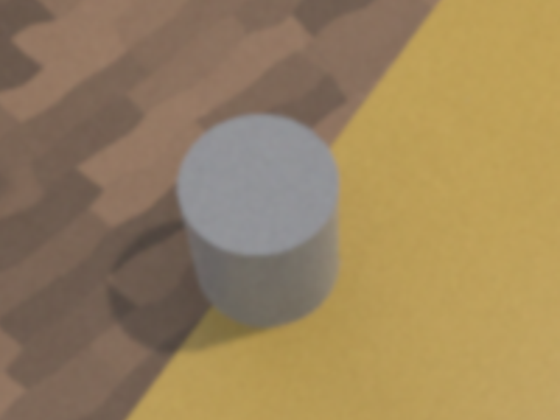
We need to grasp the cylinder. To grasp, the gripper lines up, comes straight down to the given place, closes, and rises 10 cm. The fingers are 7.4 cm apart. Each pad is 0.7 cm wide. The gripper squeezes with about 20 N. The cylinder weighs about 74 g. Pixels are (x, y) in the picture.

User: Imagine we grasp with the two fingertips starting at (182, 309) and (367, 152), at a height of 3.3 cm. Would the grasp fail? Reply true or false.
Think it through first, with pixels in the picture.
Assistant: Way in: clear.
The fingers overlap it by 1.7 cm from their tips.
Width at the pads: 4.4 cm
Once gripped, the pads press on it about 5° from head-on.
Weight: about 74 g
Center of mass: (263, 224), 0.7 cm horizontally from the middle of where it's gripped
The pads can hold that.
Answer: false
